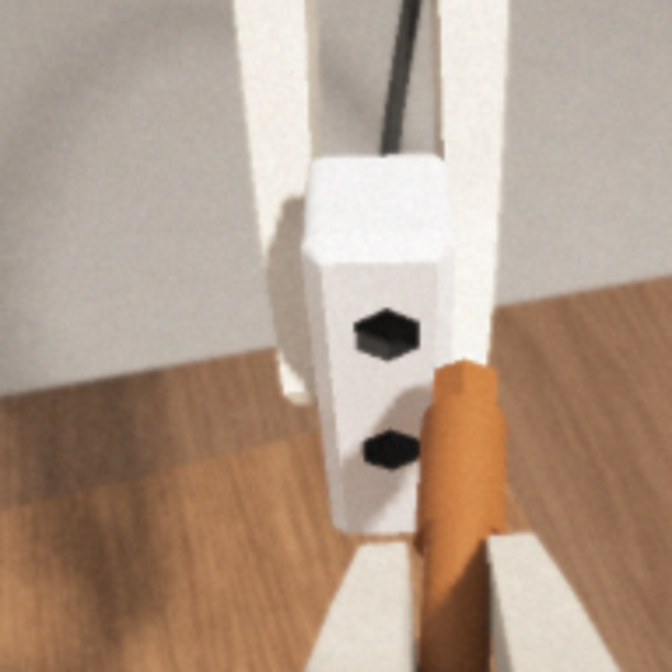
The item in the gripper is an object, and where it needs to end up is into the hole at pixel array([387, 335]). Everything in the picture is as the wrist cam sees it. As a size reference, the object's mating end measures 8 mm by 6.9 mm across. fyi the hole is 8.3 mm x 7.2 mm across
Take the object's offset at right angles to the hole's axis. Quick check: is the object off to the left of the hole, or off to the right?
It's off to the right.
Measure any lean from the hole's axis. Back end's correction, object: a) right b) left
a
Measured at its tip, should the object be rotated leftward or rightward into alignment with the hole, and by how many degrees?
Leftward, 6°
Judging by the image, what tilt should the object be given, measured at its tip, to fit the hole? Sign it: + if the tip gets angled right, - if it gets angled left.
-6°
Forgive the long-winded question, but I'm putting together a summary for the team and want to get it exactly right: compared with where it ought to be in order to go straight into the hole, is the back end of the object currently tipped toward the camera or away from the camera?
Away
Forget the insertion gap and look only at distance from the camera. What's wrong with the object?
Too far from the camera.
